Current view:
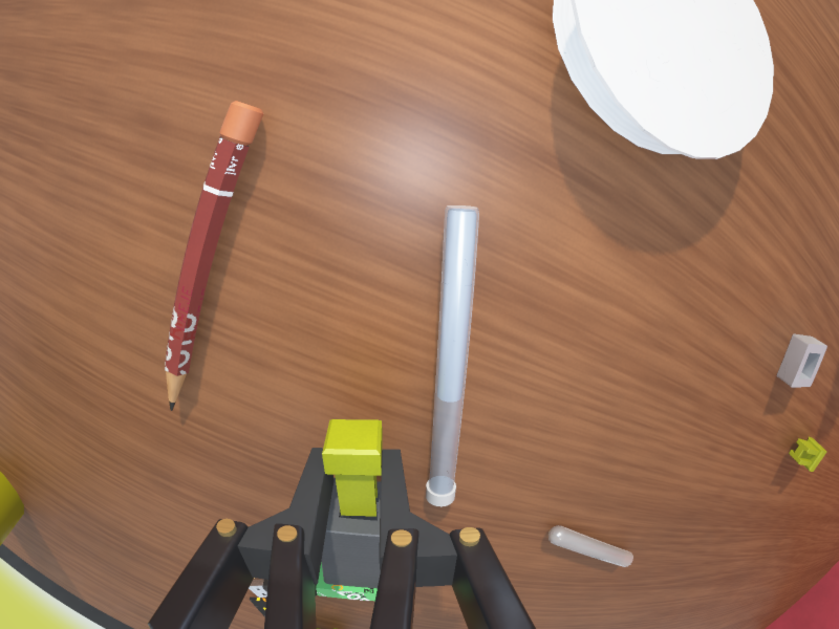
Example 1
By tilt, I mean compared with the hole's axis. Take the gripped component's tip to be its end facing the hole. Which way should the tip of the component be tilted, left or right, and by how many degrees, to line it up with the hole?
Left, 5 degrees
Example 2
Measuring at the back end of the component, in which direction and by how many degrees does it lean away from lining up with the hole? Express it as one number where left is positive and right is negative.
+5°
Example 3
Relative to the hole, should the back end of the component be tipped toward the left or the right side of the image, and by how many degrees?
Toward the right side, 5 degrees
